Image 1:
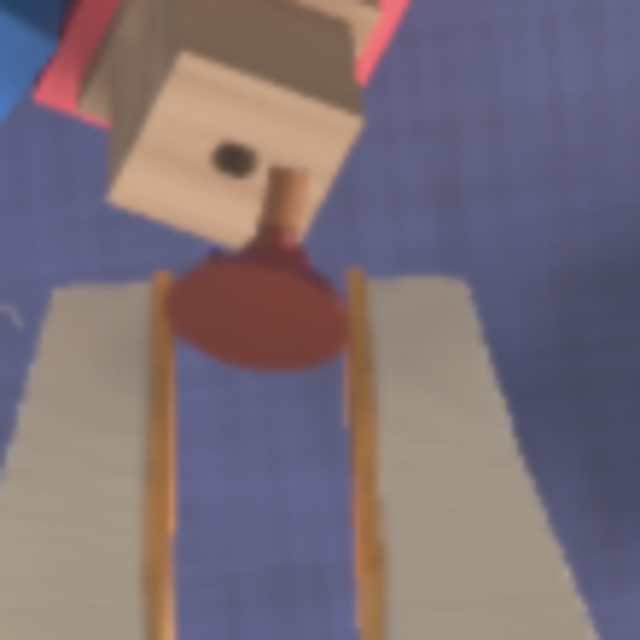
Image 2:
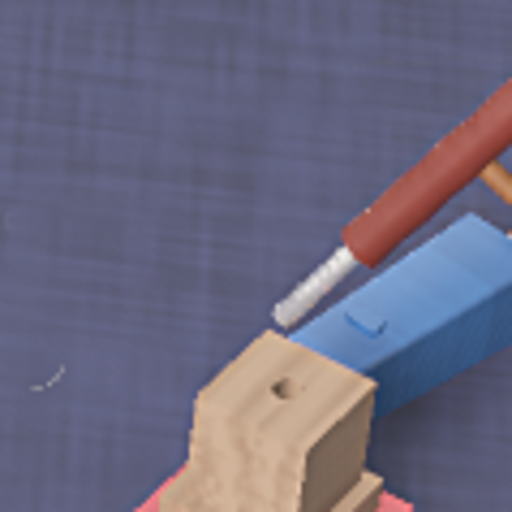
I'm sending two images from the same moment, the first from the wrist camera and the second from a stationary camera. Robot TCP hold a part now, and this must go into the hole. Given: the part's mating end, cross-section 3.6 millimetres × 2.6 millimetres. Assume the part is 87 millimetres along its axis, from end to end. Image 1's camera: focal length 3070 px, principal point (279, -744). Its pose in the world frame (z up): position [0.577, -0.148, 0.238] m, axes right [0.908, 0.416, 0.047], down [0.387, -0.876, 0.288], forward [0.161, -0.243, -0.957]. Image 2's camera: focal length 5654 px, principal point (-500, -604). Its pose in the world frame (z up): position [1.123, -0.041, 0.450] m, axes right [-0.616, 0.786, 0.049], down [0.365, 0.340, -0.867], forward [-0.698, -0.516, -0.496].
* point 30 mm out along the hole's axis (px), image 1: (248, 399)
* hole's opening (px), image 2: (287, 388)
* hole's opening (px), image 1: (235, 160)
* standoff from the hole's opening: 12 mm

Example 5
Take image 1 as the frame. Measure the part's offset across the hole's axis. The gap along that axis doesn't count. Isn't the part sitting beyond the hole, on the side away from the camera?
Yes
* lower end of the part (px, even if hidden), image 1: (273, 268)
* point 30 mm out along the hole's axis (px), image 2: (317, 184)
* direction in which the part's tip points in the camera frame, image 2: [-0.59, 0.66, 0.47]

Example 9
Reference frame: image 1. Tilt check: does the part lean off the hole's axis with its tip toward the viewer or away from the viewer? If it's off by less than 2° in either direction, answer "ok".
away

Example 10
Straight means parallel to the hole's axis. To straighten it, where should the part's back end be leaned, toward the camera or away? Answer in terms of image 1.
It should be leaned away from the camera.
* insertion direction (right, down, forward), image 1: [-0.05, -0.29, 0.96]
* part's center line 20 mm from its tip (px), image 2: (396, 215)
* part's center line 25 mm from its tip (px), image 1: (269, 279)
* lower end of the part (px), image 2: (282, 316)
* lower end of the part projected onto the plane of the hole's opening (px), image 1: (266, 177)

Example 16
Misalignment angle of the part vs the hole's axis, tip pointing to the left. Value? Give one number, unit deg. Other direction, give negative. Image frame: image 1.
-1.0

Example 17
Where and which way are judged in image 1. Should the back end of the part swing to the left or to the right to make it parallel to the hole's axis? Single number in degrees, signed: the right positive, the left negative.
1.0
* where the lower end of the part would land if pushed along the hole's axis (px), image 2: (270, 399)
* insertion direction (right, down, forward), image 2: [-0.05, 0.87, 0.50]

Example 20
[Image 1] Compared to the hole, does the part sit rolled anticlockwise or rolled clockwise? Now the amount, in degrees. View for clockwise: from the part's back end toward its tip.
Unclear from this view: somewhere between 1.0° clockwise and 32.0° anticlockwise. A closer look or another angle would help.

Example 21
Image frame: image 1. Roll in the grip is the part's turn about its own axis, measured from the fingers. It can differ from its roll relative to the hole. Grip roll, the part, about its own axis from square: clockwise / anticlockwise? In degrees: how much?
Can't tell exactly from this view: probably between 27.0° clockwise and 6.0° anticlockwise. I'd look again from closer, or from another side.

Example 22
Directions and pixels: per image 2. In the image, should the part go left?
No

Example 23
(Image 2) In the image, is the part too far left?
Yes
